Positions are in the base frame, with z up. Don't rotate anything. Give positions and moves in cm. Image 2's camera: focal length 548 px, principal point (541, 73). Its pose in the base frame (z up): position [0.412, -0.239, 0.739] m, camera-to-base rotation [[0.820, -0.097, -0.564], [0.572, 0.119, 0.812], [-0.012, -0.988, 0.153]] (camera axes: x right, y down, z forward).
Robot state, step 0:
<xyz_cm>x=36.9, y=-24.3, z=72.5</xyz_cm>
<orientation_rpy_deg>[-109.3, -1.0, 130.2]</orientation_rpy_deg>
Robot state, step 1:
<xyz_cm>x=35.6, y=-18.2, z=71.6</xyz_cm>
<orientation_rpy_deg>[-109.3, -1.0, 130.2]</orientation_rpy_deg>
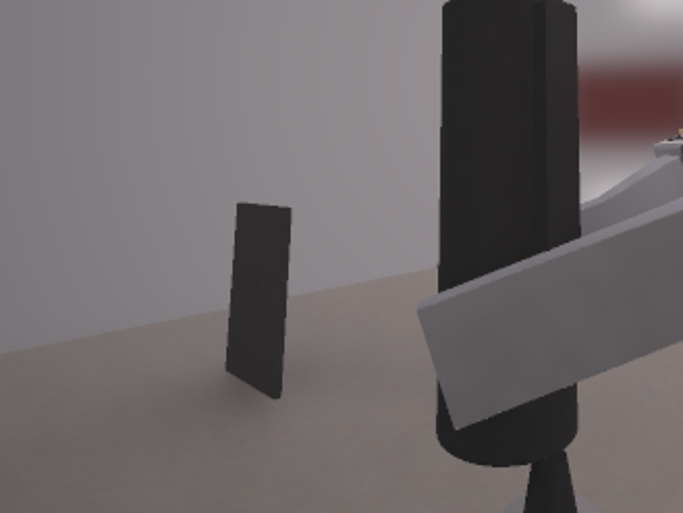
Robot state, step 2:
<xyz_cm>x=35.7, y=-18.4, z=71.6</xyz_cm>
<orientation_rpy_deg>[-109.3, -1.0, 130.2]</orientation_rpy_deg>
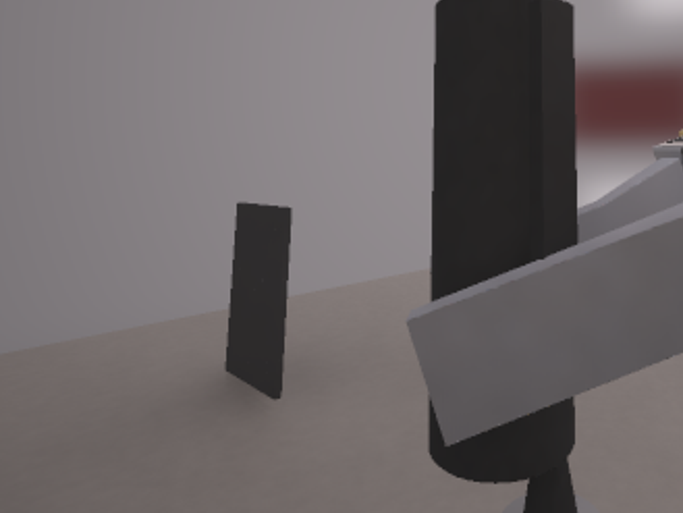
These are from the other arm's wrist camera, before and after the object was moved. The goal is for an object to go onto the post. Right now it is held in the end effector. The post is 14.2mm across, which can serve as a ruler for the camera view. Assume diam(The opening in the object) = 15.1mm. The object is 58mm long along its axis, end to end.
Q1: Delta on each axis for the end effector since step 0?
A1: x=-1.2, y=5.9, z=-0.9

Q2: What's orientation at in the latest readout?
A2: [-109.3, -1.0, 130.2]

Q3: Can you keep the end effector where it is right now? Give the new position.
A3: x=35.7, y=-18.4, z=71.6
